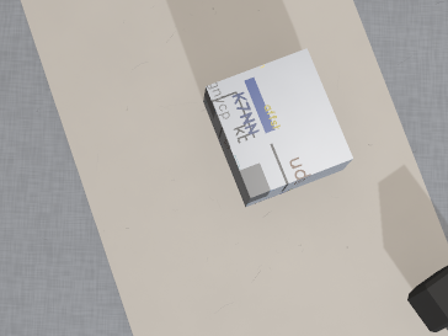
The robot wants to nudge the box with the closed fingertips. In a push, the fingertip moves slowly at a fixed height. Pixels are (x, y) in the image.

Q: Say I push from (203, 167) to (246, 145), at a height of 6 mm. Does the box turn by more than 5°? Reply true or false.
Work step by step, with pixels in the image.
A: In the image, it goes mostly right.
The center of mass is at (275, 129). Projected to the push's height, it's at (273, 134).
The push's line passes through the center of mass.
Pushing right, through the center of mass, slides it with almost no turn.
Answer: false
